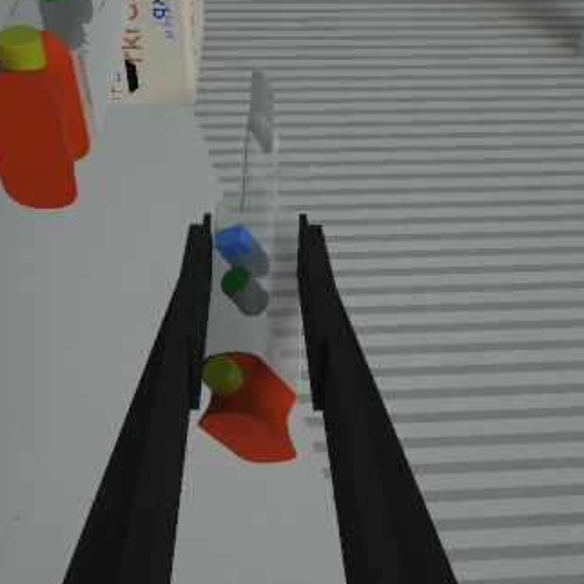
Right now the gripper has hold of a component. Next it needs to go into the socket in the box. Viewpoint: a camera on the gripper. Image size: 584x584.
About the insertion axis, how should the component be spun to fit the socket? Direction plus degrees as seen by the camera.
CW 26°
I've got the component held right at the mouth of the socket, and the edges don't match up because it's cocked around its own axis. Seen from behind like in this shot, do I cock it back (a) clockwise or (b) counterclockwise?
a
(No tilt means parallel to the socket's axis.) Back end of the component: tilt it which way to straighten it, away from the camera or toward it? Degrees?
Toward the camera, 6°
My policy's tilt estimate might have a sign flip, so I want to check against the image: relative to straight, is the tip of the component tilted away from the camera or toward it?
The tip is tilted toward the camera.
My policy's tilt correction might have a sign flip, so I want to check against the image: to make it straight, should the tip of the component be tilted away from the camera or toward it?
The tip should be tilted away from the camera.
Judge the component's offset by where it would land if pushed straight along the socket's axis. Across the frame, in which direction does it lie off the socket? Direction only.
right
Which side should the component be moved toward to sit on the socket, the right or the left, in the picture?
left
